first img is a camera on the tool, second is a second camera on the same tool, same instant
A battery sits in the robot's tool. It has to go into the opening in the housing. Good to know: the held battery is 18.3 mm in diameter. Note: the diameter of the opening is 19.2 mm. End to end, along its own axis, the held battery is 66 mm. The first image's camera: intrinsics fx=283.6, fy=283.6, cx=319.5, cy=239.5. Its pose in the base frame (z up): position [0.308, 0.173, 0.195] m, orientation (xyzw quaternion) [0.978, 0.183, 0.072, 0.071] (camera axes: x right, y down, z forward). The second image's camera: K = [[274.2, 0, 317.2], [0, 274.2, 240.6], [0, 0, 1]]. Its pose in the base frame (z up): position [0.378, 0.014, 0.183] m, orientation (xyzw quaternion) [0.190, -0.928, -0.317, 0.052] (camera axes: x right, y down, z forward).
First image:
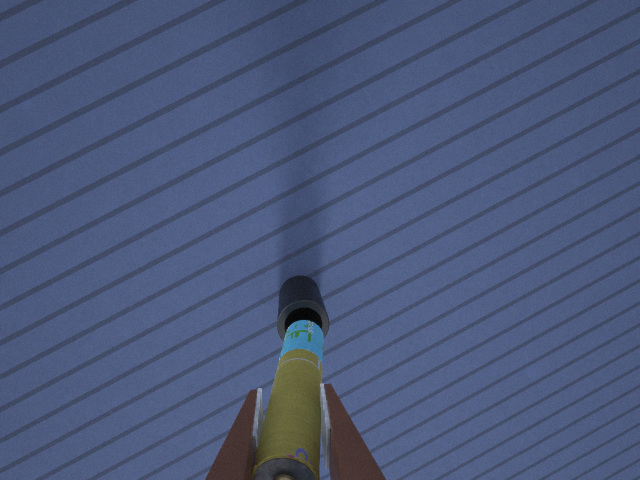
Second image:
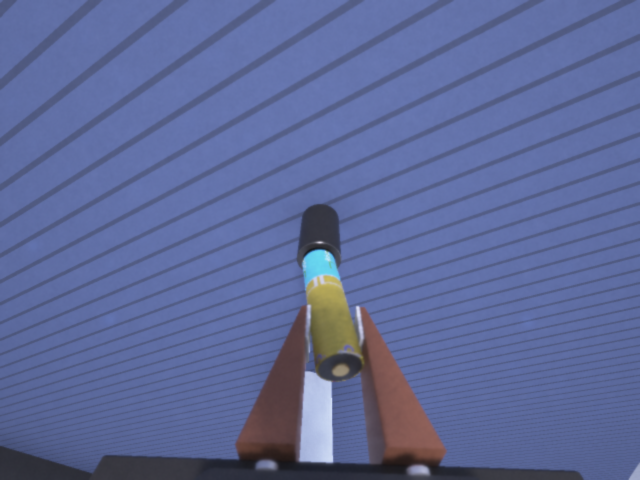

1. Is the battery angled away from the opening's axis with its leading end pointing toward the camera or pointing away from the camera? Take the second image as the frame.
away
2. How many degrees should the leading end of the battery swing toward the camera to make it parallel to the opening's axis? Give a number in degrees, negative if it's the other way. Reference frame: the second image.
6
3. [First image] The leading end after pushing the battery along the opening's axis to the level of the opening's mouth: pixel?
(303, 330)
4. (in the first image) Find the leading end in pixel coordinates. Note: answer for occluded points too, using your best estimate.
(304, 336)
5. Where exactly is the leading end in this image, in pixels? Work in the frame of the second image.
(318, 263)
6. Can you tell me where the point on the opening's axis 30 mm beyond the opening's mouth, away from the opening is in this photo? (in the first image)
(307, 359)
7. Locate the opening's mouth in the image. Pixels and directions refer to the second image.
(318, 260)
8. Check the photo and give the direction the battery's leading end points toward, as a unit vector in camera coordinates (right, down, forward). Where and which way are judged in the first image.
[0.03, -0.26, 0.96]
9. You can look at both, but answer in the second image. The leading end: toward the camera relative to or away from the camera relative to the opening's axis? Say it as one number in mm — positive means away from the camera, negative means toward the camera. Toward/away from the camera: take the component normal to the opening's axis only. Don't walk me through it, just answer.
-3
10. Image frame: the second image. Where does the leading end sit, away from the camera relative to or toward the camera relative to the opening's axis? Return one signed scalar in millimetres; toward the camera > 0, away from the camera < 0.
3
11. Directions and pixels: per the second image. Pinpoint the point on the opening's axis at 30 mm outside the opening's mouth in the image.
(317, 299)
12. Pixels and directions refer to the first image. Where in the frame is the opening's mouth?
(303, 325)
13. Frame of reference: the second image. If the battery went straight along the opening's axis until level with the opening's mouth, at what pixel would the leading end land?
(318, 256)
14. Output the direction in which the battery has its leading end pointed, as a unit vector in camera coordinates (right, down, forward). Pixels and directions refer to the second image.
[-0.12, -0.52, 0.84]
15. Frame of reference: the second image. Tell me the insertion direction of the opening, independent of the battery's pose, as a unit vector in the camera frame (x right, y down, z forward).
[0.02, -0.61, 0.79]
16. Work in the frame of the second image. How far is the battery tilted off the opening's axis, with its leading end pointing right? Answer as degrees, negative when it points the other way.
-8
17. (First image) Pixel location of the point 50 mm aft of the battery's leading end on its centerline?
(291, 430)
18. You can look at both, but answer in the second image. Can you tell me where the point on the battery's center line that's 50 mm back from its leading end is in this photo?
(333, 334)
